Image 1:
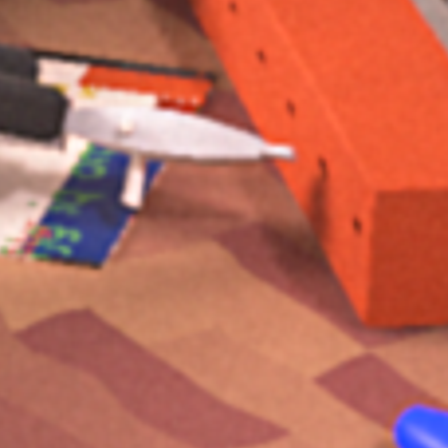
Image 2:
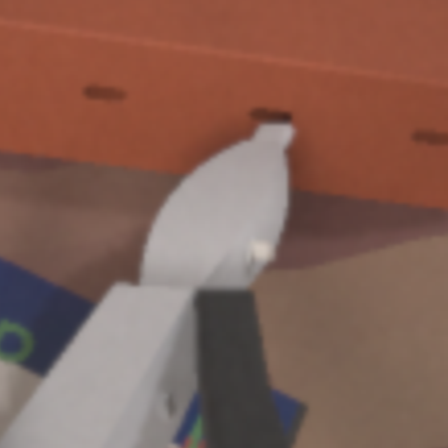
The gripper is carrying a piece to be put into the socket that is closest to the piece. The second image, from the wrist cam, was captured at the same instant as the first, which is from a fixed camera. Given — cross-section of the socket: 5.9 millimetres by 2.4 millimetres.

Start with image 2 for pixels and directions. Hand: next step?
Tilt the piece's back end 25° right and 9° away from the camera, pivoting on its tip. Roll it 30° clockwise, as seen from its back end. Move the piece 0.6 mm left and 2.1 mm away from the camera. Then slide it straight in.
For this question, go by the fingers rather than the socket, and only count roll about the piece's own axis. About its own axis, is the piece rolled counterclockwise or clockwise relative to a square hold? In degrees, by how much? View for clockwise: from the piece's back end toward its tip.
Hard to tell from this view: probably between 10° counterclockwise and 38° counterclockwise. I'd look again from closer, or from another side.
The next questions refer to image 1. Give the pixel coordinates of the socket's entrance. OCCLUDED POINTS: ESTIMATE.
(323, 167)
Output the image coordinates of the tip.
(293, 155)
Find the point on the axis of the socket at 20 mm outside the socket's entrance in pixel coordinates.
(200, 171)
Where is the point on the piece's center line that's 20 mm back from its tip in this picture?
(173, 137)
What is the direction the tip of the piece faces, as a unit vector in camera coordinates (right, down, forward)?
[0.98, 0.13, -0.15]
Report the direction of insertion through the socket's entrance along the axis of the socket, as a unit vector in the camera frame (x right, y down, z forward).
[0.96, -0.01, 0.28]
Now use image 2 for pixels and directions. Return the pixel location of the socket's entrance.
(270, 116)
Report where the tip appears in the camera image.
(276, 129)
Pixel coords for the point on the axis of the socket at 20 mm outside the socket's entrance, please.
(286, 224)
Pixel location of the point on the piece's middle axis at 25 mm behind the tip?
(207, 245)
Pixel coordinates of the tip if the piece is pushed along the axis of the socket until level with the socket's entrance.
(273, 104)
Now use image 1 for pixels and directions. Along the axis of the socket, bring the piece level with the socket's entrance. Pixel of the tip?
(323, 154)
